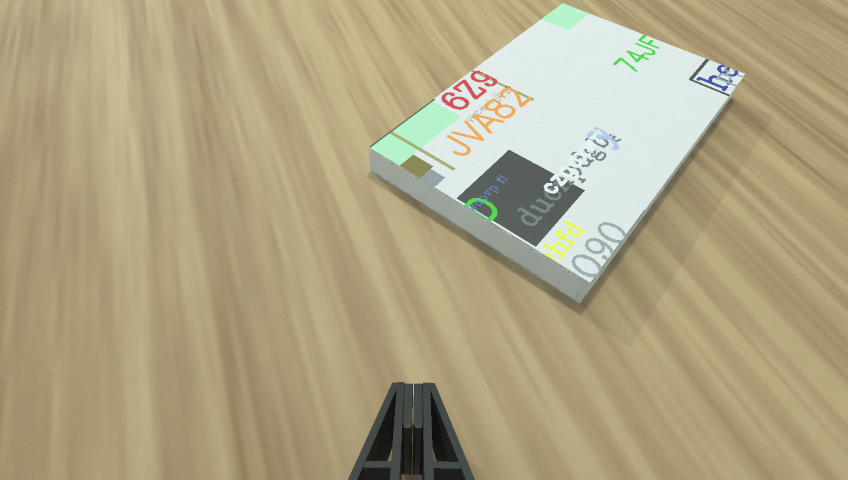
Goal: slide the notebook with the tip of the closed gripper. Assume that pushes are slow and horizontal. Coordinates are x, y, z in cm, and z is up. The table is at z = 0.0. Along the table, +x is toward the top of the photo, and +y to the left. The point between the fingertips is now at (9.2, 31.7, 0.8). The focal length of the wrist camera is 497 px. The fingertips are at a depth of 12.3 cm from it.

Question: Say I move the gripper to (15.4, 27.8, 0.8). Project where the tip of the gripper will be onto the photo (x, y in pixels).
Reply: (536, 216)

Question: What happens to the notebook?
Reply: It slides along with almost no turn.

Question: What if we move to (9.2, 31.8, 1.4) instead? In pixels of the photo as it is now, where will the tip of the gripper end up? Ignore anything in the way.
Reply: (408, 395)

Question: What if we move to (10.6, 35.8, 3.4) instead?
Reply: (230, 299)
